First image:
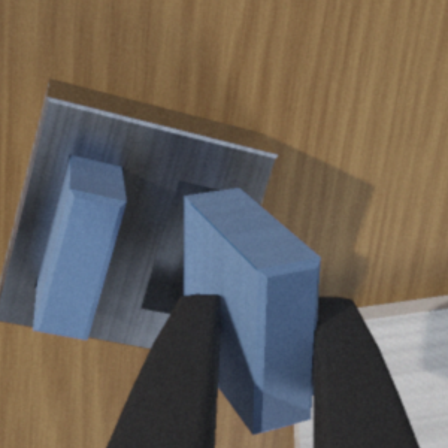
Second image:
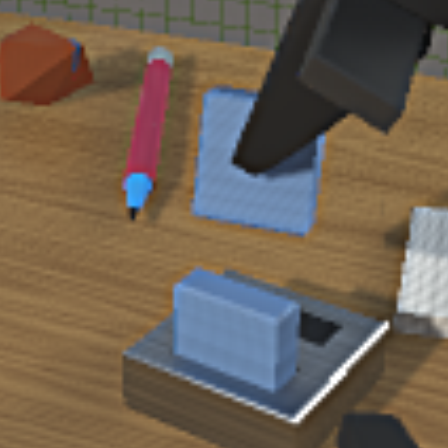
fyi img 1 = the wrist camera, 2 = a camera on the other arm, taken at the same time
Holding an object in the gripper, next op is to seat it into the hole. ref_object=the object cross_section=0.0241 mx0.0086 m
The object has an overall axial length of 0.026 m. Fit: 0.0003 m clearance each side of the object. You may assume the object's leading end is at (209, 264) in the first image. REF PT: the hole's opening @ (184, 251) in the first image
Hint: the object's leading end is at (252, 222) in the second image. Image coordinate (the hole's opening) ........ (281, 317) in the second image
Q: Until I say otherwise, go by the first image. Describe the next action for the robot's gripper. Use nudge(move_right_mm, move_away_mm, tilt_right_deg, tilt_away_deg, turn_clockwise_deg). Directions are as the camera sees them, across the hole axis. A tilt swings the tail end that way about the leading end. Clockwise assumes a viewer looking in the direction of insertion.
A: nudge(-3.2, 6.5, -13, -6, 17)
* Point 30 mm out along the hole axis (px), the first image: (208, 335)
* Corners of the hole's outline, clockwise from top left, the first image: (178, 180), (230, 192), (190, 318), (140, 308)
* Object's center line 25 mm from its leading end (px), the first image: (283, 346)
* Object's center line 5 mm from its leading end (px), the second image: (255, 199)
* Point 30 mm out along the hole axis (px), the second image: (286, 192)
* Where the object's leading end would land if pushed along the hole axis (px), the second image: (250, 308)
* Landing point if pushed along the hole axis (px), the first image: (192, 212)
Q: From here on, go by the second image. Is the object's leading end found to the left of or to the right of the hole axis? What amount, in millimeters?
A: Left, 6.6 mm
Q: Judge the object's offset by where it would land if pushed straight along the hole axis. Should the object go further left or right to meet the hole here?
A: right
